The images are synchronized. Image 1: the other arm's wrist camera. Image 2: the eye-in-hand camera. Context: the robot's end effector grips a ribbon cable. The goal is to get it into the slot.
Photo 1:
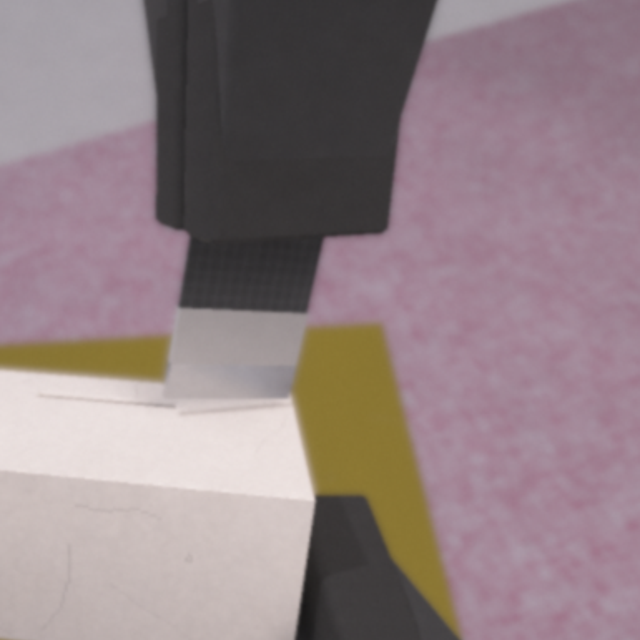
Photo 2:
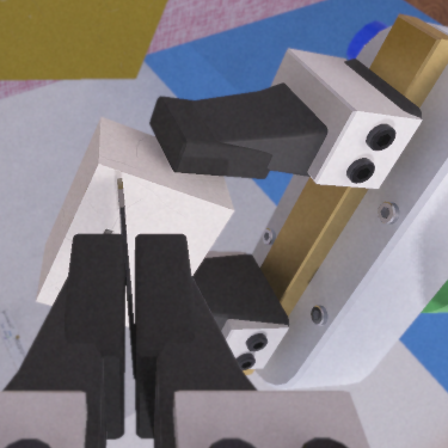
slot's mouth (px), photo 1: (107, 399)
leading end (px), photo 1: (227, 397)
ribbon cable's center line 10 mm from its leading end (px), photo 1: (244, 310)
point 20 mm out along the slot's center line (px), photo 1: (113, 221)
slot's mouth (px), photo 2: (94, 259)
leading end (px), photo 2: (122, 214)
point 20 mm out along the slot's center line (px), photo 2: (90, 338)
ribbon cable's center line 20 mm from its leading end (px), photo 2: (128, 283)
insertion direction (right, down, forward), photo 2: [-0.02, -0.53, 0.84]
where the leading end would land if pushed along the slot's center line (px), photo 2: (121, 209)
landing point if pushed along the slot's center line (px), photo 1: (225, 410)

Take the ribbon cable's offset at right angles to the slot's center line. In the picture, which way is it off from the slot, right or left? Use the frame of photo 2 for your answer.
right

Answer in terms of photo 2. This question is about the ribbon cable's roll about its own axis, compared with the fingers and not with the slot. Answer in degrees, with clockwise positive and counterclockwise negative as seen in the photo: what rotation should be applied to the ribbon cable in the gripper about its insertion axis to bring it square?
+3°

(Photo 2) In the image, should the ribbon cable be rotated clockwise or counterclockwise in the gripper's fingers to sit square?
clockwise

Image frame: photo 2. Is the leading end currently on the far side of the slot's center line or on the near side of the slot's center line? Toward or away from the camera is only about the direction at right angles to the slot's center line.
near side

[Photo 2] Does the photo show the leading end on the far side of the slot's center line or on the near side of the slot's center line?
near side

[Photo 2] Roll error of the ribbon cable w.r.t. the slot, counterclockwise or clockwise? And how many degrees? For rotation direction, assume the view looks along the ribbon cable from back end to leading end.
26° counterclockwise

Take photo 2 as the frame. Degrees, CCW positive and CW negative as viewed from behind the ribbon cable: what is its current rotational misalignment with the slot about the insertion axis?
26°

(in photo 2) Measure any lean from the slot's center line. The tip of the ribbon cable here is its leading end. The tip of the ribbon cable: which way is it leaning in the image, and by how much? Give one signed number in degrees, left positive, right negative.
2°

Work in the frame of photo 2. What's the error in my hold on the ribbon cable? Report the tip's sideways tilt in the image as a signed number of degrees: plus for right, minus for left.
-2°

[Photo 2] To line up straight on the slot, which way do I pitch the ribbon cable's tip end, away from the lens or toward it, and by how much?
Toward the lens, 5°

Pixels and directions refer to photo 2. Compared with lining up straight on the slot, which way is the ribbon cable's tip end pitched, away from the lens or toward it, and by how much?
Away from the lens, 5°

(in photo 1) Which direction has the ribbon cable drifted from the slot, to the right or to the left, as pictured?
It has drifted to the right.
